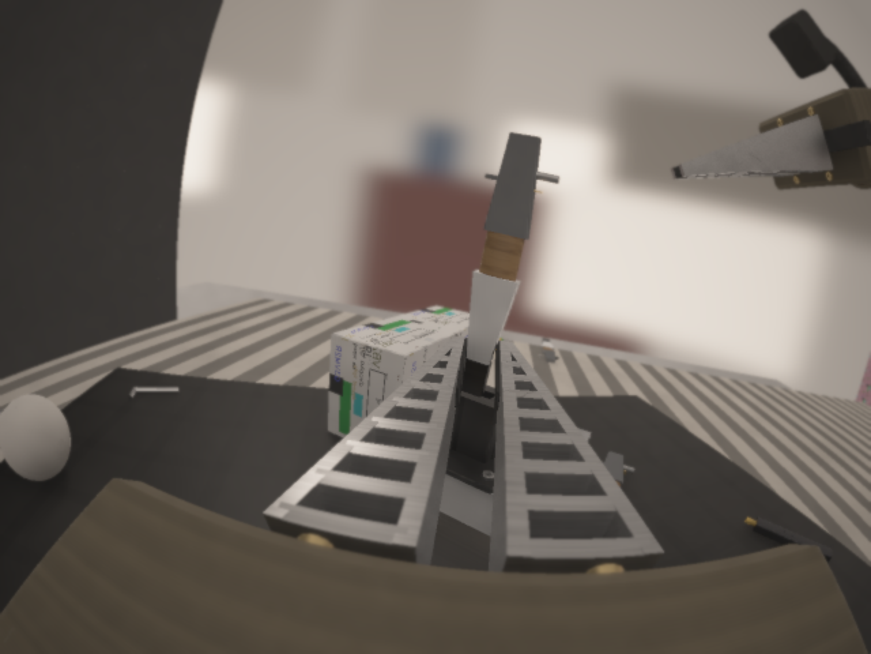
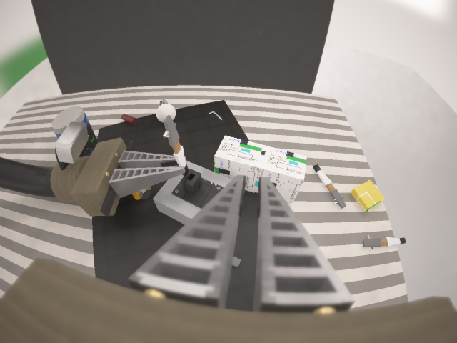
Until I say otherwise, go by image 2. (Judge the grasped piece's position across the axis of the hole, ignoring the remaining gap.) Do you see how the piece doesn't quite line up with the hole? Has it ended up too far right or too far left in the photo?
It's ended up too far left.
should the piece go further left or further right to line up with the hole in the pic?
further right
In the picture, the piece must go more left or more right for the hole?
More right
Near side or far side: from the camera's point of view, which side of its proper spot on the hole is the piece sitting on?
Far side
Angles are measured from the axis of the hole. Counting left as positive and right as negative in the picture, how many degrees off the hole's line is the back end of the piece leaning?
6°
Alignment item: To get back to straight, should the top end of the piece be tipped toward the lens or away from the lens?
The top end should be tipped 2° away from the lens.
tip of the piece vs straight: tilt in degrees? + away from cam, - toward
+2°
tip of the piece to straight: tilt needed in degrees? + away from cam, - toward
-2°
